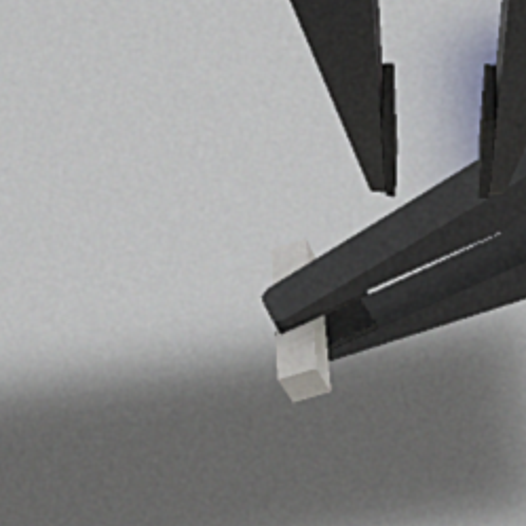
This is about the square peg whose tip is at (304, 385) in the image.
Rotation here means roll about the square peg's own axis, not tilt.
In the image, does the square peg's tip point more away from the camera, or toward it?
Toward
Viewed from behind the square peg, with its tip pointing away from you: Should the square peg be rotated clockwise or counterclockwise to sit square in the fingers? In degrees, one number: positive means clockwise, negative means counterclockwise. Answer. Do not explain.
-9.2
